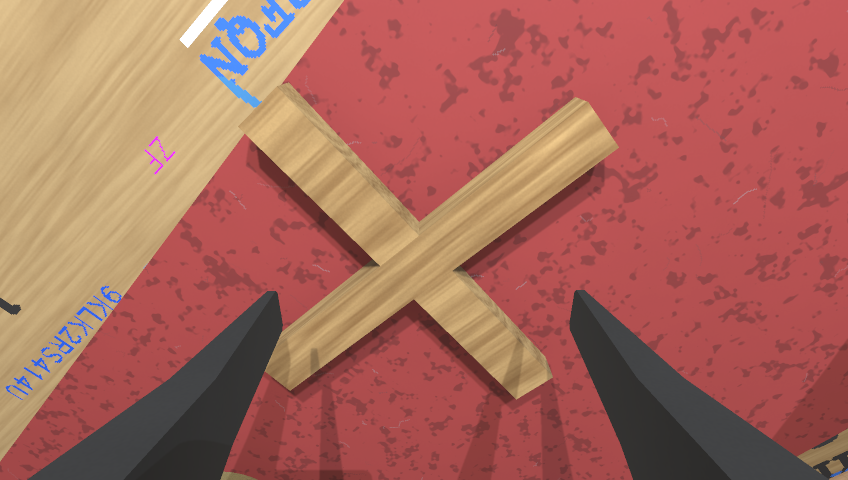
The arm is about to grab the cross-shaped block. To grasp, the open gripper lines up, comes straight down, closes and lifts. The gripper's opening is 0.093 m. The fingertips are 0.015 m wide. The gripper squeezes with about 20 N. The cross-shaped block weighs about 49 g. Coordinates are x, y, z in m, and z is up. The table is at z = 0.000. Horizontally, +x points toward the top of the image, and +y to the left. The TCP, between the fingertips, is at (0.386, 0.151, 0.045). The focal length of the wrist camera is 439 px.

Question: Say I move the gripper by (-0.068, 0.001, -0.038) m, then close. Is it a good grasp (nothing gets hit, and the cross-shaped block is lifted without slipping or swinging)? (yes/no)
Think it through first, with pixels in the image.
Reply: Open fingertips: (323, 386) and (524, 386)
Their height above the table: 0.007 m
Way in: a finger hits the cross-shaped block at (528, 386).
Answer: no

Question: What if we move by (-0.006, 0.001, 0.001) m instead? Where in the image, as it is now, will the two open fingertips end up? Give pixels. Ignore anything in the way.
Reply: (277, 325) and (565, 325)

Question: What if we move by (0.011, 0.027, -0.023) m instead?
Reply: (219, 246) and (479, 245)
